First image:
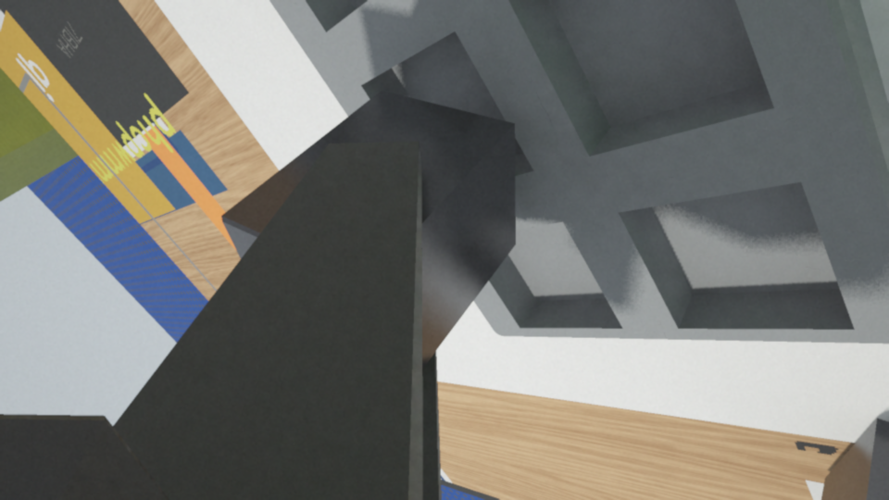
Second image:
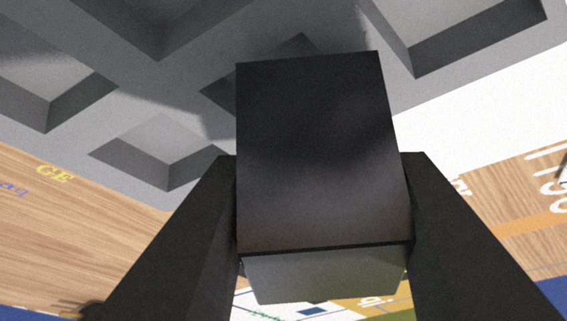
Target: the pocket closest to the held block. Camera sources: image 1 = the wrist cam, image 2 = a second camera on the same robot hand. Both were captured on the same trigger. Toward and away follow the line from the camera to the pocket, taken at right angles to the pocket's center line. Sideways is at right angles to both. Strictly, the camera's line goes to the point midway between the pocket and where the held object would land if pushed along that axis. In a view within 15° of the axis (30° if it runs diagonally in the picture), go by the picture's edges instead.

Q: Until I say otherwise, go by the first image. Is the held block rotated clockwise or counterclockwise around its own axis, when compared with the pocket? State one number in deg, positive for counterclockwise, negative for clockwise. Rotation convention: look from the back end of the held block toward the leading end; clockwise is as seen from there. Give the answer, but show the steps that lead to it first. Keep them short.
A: Across its leading end, its midline runs from (396,151) to (514,187)
Matched to the pocket, that would run from (409,181) to (503,152)
So it's rolled about 32° clockwise
=> -32
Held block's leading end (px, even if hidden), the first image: (452,168)
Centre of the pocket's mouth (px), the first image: (443,126)
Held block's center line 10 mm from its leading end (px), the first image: (429,191)
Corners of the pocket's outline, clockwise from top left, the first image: (360,85), (455,31), (534,171), (434,197)
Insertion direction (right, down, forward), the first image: [0.54, -0.63, 0.56]
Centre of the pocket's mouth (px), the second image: (285,96)
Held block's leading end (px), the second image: (308,99)
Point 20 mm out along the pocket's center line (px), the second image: (289,152)
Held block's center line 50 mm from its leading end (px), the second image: (326,271)
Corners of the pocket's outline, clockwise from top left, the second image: (197,91), (302,31), (368,101), (273,144)
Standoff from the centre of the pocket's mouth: 7.1 mm
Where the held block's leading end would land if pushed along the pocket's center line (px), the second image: (306,79)
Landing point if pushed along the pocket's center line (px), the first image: (466,153)
